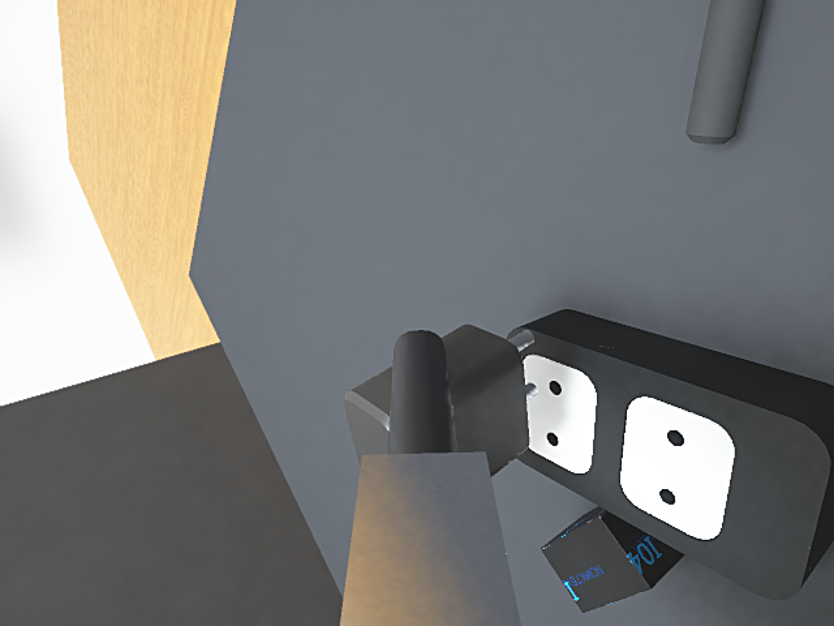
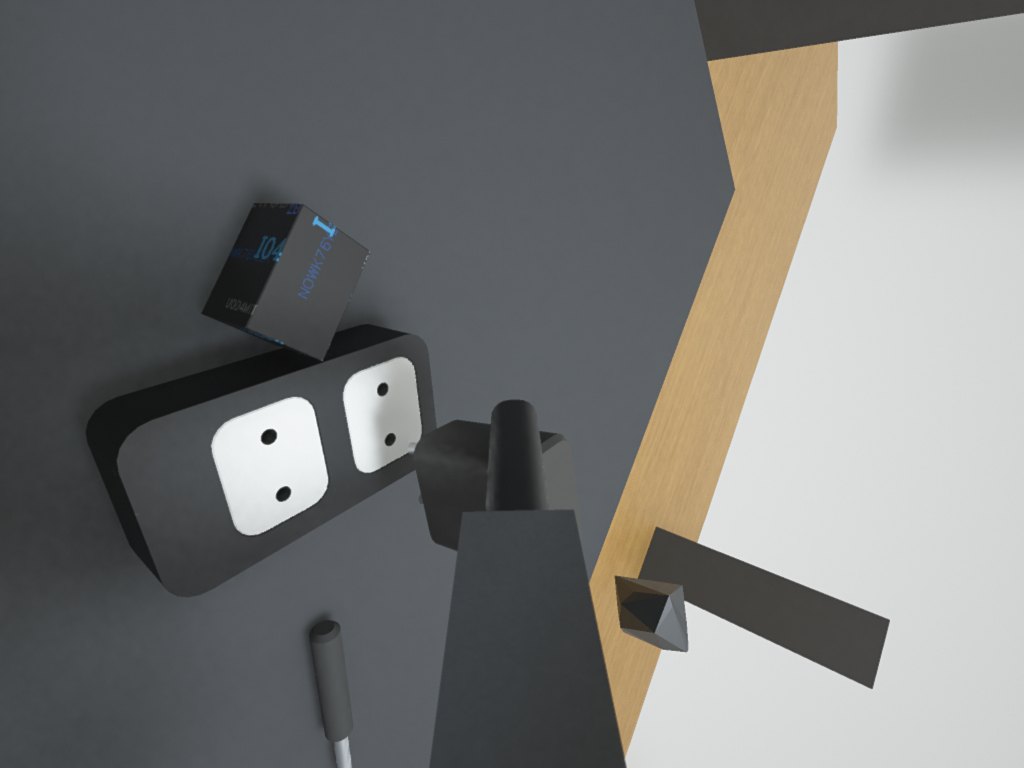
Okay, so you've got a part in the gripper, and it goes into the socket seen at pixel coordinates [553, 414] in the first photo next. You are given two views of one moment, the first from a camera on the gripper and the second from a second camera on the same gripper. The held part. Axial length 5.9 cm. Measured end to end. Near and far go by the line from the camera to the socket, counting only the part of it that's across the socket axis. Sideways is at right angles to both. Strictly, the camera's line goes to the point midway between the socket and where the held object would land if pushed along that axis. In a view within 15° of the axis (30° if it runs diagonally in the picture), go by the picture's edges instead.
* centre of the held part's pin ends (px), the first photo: (531, 362)
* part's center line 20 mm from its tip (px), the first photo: (485, 393)
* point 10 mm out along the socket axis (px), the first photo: (533, 425)
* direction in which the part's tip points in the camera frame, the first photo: [0.76, -0.40, 0.51]
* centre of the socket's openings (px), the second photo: (386, 415)
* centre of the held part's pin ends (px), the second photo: (417, 473)
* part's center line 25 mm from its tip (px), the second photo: (468, 486)
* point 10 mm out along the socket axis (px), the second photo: (406, 422)
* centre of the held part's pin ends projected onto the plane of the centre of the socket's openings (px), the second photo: (399, 464)
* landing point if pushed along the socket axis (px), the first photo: (551, 353)
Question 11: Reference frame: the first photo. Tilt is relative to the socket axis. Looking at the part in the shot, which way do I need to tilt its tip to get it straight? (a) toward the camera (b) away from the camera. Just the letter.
b
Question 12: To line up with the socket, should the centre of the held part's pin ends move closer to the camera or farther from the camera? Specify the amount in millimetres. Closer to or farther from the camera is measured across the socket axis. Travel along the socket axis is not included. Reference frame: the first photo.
12.1 mm farther
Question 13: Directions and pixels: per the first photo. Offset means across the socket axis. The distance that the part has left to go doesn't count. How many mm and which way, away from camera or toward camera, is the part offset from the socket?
12.1 mm toward the camera.
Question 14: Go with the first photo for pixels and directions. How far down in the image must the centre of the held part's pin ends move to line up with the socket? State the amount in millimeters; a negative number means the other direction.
17.1
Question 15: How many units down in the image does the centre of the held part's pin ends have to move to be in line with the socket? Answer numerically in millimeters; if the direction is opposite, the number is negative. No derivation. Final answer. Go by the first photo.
17.1
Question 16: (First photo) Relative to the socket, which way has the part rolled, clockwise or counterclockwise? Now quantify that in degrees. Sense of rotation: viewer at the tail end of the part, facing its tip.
2° clockwise
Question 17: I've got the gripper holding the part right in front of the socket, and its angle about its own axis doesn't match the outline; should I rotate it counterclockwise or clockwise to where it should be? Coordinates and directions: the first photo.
Rotate it 2° counterclockwise.
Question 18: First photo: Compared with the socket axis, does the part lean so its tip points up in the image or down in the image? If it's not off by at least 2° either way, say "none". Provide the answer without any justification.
up
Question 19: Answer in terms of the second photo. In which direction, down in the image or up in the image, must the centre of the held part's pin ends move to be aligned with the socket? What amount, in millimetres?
14.0 mm up
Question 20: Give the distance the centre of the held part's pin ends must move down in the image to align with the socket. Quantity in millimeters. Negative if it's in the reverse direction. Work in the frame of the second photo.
-14.0
